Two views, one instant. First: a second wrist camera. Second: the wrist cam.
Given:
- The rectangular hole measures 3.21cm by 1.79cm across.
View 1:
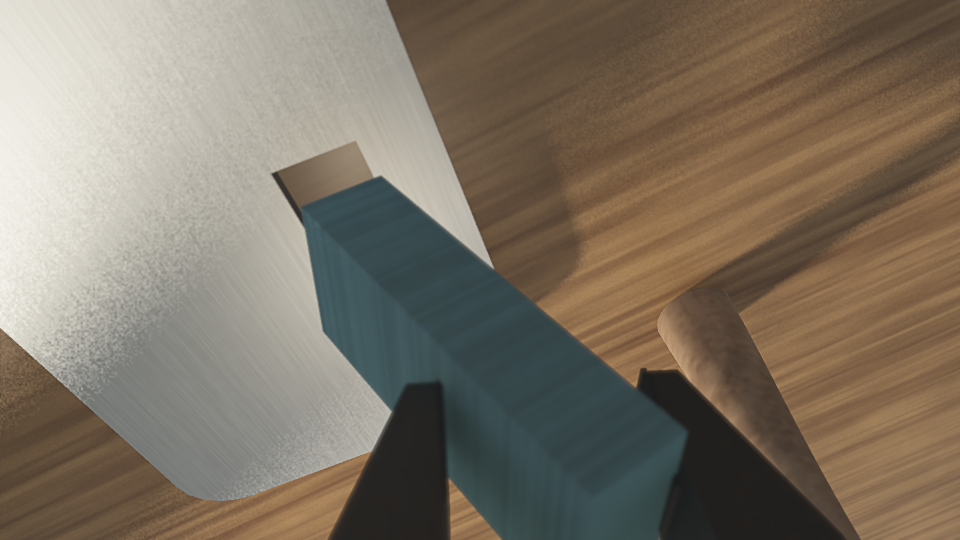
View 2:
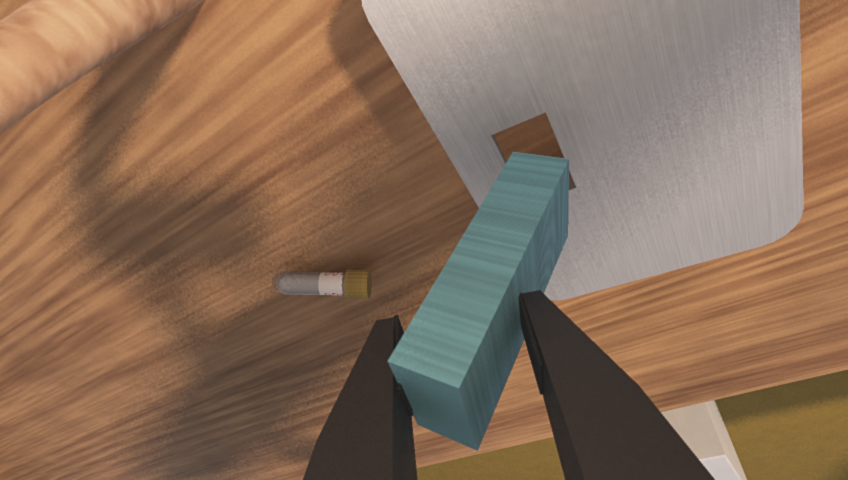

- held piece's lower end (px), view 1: (350, 256)
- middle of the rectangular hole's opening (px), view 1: (345, 216)
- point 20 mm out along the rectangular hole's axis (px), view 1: (355, 279)
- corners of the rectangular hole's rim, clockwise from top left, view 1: (270, 173), (355, 140), (412, 254), (337, 282)
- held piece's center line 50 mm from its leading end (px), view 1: (513, 418)
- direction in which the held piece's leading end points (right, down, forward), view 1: [-0.60, -0.51, 0.61]
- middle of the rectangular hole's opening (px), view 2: (535, 162)
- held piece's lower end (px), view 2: (541, 195)
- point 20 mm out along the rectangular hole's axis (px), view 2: (542, 201)
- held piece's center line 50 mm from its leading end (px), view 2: (478, 322)
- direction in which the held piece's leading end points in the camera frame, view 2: [0.45, -0.69, 0.57]
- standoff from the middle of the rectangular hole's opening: 15.3 mm
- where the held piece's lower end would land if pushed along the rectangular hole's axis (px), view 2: (536, 166)
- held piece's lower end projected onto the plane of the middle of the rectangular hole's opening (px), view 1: (344, 209)

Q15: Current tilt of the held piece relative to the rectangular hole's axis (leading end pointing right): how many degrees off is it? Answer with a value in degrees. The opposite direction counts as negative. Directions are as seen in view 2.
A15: +25

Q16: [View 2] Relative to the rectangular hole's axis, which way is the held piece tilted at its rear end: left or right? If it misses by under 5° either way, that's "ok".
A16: left

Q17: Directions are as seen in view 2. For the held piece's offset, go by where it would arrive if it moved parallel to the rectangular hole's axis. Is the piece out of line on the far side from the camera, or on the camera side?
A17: On the far side from the camera, 1.8 mm.

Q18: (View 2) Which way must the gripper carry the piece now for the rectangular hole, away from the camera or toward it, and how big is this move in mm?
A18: Toward the camera, 1.8 mm.

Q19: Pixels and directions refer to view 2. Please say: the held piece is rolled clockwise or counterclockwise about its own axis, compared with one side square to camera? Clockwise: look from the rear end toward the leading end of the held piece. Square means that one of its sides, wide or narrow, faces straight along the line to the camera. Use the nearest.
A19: counterclockwise

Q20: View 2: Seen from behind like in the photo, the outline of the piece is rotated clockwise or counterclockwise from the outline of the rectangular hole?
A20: clockwise

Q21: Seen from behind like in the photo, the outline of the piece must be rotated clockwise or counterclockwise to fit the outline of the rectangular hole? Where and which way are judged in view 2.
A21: counterclockwise

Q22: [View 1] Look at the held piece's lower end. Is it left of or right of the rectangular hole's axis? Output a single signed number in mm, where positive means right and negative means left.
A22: -0.2
